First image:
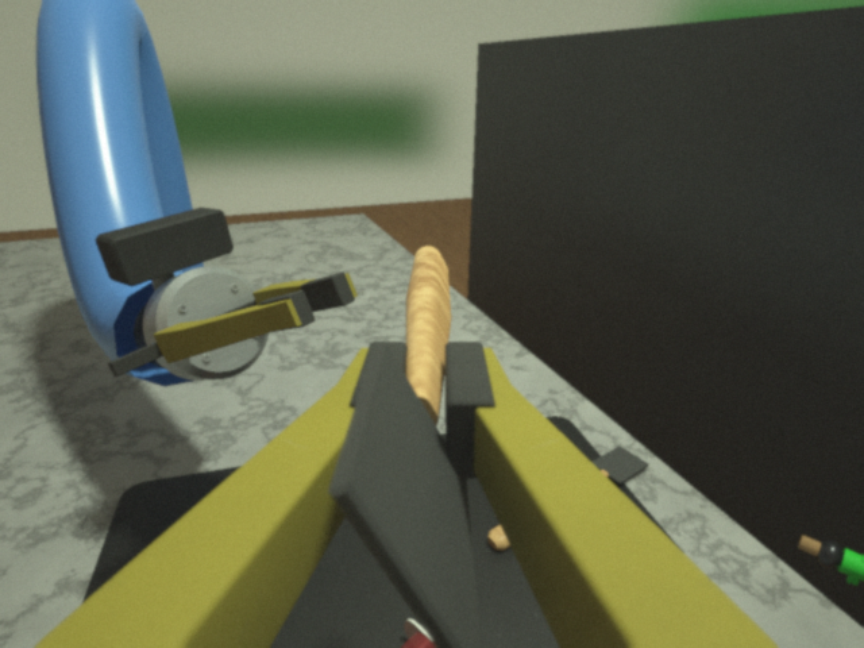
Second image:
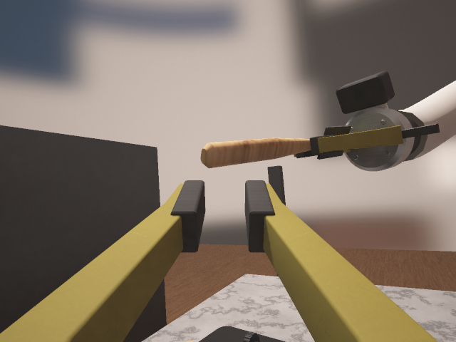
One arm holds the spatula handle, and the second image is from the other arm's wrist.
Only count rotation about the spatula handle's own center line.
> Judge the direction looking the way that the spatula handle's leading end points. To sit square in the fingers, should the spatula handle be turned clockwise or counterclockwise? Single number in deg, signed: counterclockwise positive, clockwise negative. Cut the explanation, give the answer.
-27.8
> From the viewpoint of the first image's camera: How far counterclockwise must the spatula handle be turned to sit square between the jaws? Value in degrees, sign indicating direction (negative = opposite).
-27.8
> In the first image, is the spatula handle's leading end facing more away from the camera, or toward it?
away
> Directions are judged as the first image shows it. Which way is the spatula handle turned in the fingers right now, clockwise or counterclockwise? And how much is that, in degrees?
counterclockwise, 27.8 degrees
